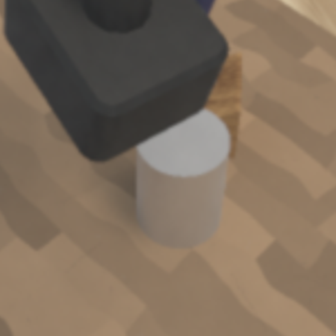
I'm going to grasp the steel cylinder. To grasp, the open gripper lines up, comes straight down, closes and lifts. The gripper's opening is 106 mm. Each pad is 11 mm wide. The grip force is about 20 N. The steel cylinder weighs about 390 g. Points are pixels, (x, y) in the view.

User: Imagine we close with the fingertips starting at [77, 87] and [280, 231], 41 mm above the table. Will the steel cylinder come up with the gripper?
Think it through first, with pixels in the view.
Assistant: Way in: clear.
The fingers overlap it by 8 mm from their tips.
Width at the pads: 36 mm
Once gripped, the pads press on it head-on.
Weight: about 390 g
Center of mass: [180, 177], 3 mm horizontally from the middle of where it's gripped
The pads can hold that.
Answer: Yes
